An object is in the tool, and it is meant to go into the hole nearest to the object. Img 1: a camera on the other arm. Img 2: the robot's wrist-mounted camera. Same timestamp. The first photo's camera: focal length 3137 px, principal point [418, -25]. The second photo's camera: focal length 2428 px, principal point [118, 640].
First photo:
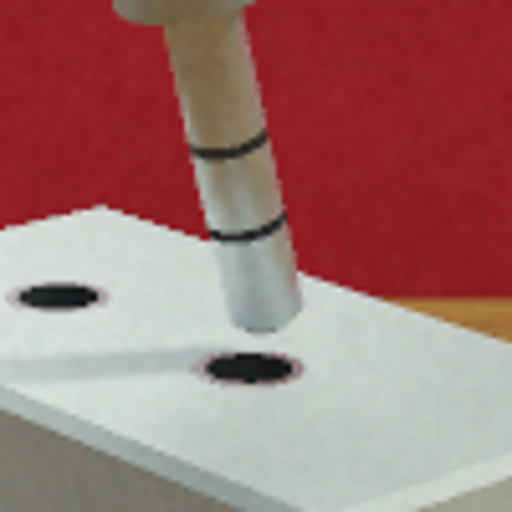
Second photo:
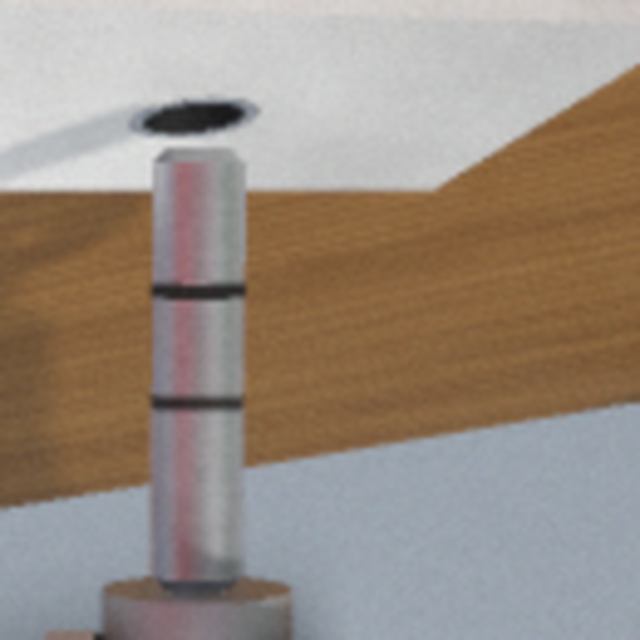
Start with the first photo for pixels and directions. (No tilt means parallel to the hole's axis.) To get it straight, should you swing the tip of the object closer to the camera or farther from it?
closer
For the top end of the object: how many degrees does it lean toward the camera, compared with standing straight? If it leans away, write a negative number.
+11°
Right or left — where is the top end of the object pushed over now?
It is pushed over to the left.
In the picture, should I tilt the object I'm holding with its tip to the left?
Yes
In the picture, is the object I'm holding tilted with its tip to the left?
No
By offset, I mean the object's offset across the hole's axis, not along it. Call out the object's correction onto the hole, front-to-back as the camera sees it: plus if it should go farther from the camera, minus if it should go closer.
-3.0 mm
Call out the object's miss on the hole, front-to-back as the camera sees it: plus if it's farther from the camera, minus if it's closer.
+3.0 mm
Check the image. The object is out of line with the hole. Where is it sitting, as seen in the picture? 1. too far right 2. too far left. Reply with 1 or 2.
1
